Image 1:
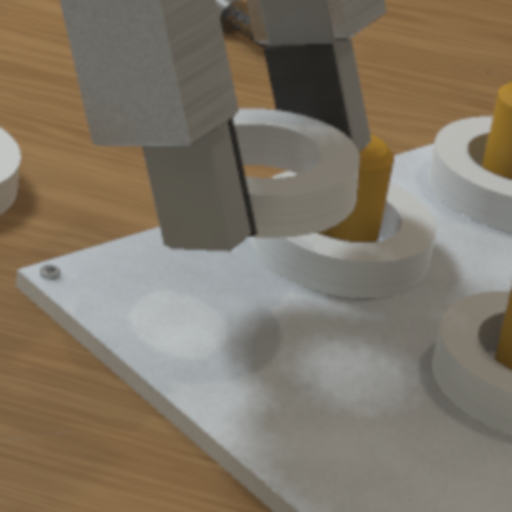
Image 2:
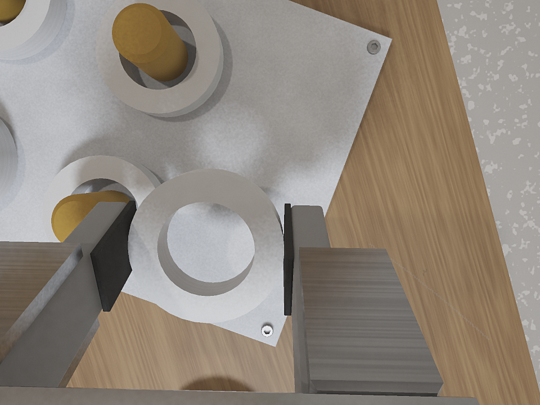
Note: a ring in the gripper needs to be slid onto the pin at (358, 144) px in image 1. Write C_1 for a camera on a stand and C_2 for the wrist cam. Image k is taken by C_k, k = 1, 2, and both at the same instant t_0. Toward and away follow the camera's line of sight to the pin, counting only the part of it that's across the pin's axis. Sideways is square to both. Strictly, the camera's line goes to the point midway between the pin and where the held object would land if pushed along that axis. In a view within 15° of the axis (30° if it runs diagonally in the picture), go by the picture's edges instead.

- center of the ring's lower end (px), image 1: (257, 191)
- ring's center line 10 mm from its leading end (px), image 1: (259, 151)
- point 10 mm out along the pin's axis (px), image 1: (365, 107)
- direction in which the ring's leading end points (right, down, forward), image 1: [0.01, 0.92, 0.38]
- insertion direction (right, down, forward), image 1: [-0.07, 0.90, 0.43]
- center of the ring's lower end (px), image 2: (211, 240)
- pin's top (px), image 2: (75, 223)
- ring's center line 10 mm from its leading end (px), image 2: (206, 249)
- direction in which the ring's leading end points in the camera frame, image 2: [0.01, -0.18, 0.98]
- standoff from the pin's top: 3.5 mm
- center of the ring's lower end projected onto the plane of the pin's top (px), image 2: (213, 238)
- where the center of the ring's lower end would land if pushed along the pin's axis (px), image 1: (254, 205)
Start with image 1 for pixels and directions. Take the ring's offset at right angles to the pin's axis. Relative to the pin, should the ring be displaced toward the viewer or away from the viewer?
Away from the viewer
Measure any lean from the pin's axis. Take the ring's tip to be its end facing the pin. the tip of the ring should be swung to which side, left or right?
left
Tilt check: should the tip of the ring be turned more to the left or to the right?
left
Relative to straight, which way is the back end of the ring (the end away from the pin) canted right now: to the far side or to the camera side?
Far side
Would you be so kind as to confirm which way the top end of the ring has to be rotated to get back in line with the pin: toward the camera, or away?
Toward
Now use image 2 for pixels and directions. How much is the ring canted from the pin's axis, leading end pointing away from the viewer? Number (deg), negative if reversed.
-2
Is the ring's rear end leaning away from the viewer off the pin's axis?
yes
